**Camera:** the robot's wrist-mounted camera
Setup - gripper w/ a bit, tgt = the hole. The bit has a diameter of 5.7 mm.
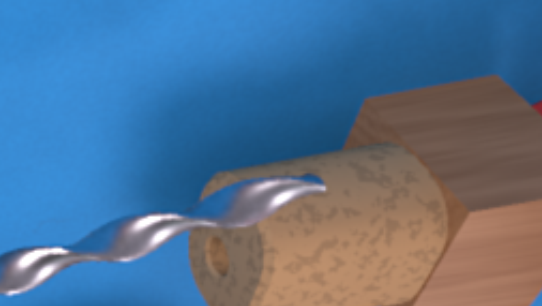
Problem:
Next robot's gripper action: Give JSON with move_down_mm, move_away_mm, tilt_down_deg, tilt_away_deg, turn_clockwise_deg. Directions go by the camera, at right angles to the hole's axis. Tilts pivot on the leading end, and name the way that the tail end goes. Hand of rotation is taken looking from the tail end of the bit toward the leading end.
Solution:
{"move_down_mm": 7.7, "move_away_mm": 29.1, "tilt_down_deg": -7, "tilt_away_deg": -7, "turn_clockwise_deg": 0}
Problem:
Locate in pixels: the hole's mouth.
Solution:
(216, 257)
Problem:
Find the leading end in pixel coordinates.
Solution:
(313, 183)
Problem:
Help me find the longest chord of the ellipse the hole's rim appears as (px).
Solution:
40 px
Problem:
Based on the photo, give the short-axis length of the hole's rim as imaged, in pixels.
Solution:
19 px
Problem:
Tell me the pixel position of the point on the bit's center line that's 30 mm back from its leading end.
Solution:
(70, 255)
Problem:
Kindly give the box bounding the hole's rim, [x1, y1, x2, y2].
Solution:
[206, 237, 227, 276]
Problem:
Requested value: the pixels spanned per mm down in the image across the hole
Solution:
6.6
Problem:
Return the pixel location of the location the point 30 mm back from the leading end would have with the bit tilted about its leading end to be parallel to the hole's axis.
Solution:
(70, 226)
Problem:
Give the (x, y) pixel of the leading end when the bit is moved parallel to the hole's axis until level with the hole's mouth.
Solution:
(317, 182)
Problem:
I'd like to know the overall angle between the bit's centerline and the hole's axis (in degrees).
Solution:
10 deg
